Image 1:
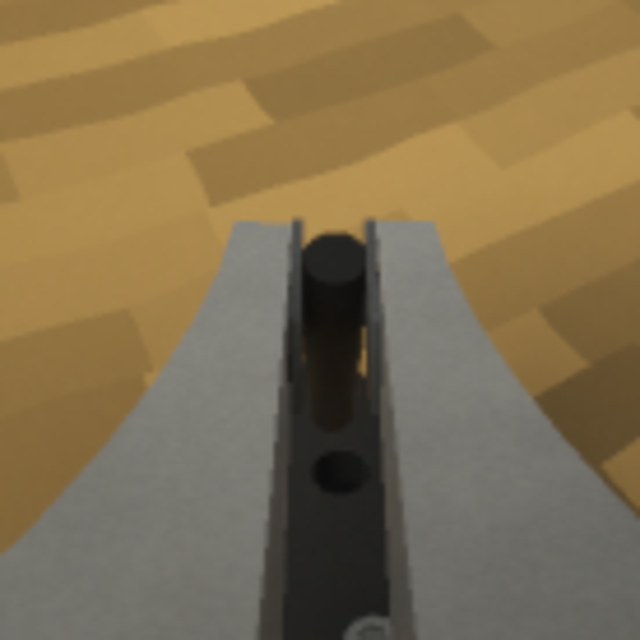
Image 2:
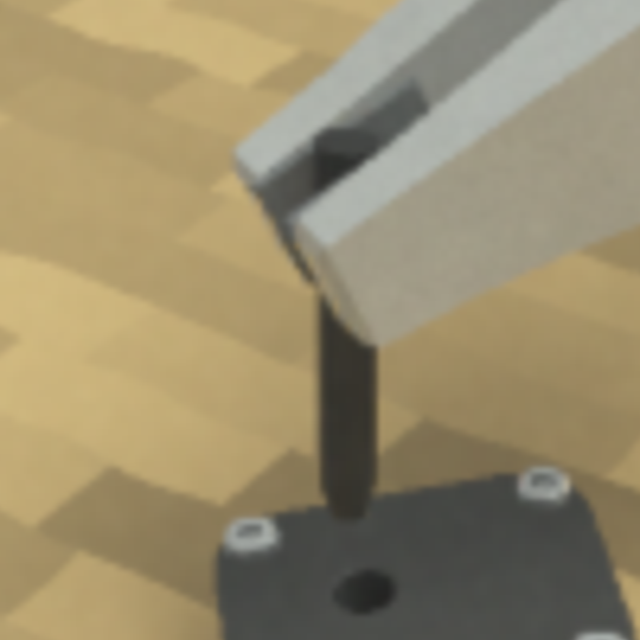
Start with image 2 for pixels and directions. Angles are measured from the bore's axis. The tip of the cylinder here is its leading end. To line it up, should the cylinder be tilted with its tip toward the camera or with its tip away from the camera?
Tilt it 4° with its tip away from the camera.

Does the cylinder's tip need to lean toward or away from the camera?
It needs to lean away from the camera.

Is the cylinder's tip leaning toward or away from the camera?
It's leaning toward the camera.

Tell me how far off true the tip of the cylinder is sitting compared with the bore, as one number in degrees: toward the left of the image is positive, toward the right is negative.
9°

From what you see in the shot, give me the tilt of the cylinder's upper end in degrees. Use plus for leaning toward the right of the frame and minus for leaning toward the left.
9°

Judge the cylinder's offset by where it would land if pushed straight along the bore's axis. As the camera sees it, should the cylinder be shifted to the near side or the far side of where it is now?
the far side
